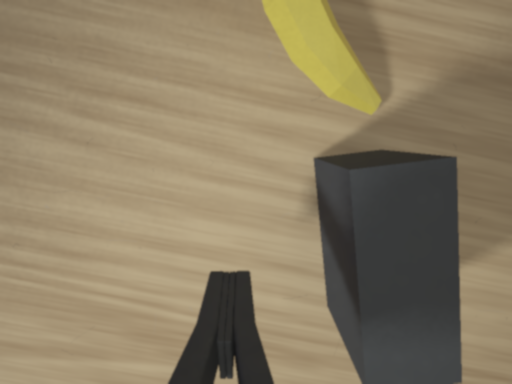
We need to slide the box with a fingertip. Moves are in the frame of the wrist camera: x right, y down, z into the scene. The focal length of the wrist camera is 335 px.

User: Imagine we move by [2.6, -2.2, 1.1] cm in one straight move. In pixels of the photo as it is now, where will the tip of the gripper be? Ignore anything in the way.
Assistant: [287, 234]

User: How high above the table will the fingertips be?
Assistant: 3.7 cm

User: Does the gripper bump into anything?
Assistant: No
